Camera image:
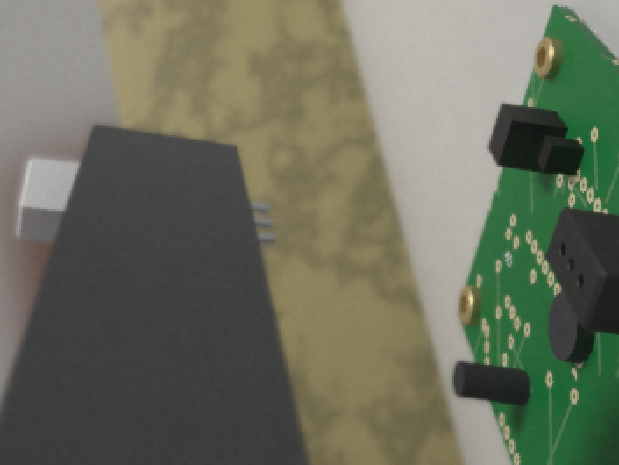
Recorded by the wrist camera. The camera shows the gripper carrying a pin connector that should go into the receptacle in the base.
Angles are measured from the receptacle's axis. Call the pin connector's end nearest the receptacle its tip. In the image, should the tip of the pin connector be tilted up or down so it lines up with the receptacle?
down

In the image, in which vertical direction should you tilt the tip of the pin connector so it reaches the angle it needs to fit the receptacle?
Down

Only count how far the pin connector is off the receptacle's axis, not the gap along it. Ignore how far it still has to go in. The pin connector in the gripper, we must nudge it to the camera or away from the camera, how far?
Away from the camera, 1.3 mm.

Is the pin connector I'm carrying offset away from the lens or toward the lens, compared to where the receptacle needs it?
It's offset toward the lens.

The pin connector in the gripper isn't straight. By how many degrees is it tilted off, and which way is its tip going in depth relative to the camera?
2.4°, tip away from the camera
